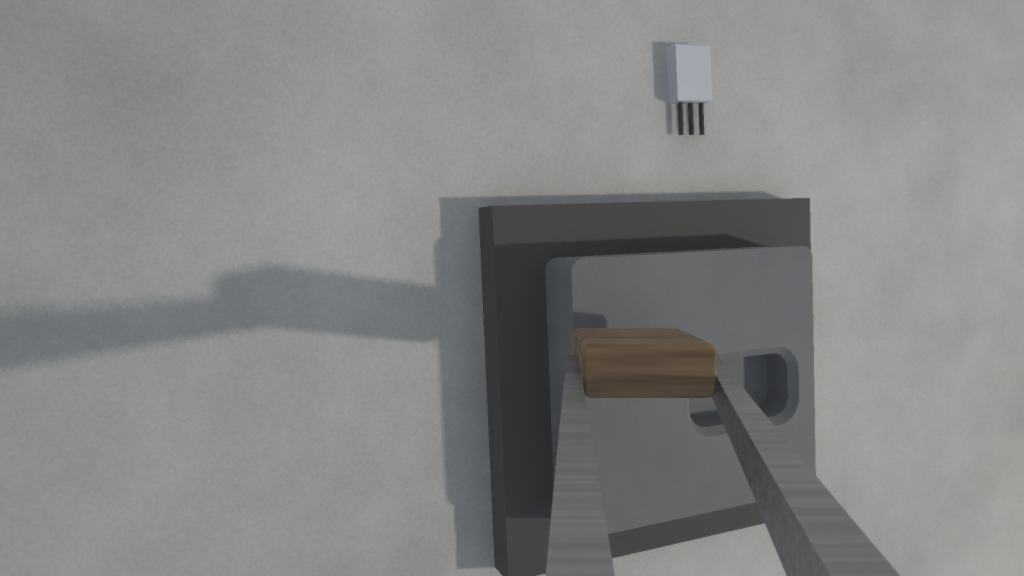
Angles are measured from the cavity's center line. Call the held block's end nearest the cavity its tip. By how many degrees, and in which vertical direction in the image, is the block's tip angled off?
5° up
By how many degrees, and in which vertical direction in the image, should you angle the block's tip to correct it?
5° down
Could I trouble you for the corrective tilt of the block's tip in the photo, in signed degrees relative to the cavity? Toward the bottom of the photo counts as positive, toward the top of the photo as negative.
+5°
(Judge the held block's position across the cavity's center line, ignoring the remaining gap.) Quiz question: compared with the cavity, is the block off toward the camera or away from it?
Toward it
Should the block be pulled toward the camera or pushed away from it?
pushed
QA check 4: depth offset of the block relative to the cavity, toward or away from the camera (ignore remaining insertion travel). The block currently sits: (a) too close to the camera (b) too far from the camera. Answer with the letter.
a
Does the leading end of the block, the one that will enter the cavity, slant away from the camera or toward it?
away
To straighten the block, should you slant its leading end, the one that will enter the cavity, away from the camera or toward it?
toward
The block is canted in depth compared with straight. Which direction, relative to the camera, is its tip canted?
Away from the camera
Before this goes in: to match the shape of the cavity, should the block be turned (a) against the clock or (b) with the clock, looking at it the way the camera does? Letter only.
a
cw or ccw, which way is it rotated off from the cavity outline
cw
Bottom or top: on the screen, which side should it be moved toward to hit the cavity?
bottom
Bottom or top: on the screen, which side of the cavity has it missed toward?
top
